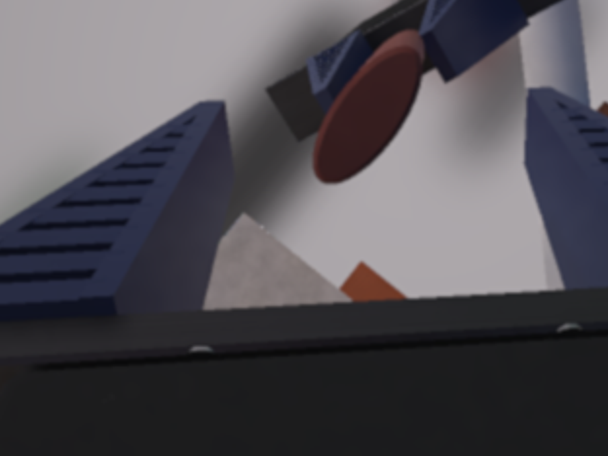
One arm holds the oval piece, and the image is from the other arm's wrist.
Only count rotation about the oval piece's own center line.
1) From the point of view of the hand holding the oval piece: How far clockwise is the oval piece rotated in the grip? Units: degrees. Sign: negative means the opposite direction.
+25
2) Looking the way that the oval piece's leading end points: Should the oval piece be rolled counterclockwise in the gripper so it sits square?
yes
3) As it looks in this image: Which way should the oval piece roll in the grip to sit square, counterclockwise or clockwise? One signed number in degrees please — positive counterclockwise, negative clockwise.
-25
